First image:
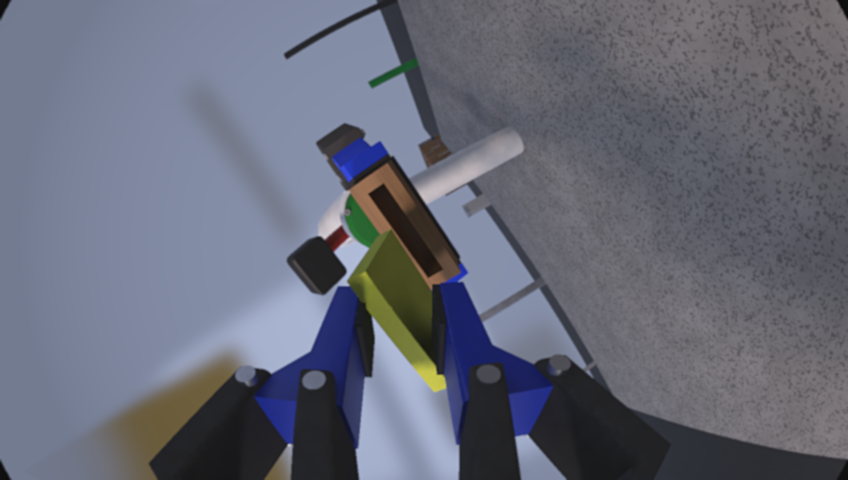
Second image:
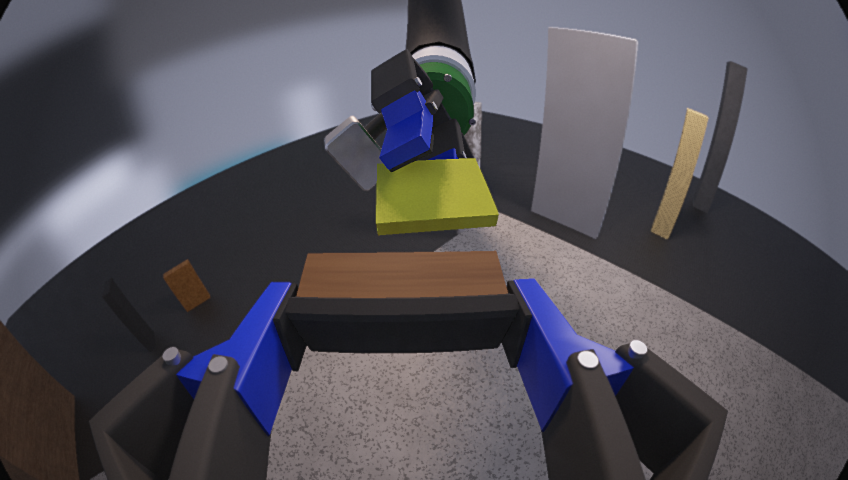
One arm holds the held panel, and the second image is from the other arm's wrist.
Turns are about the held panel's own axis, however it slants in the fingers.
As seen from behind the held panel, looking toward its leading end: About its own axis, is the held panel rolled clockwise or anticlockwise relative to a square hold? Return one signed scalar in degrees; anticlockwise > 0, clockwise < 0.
30
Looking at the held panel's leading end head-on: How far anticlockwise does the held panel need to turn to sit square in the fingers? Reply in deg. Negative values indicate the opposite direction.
30
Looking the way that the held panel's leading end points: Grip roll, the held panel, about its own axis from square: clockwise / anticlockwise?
Anticlockwise
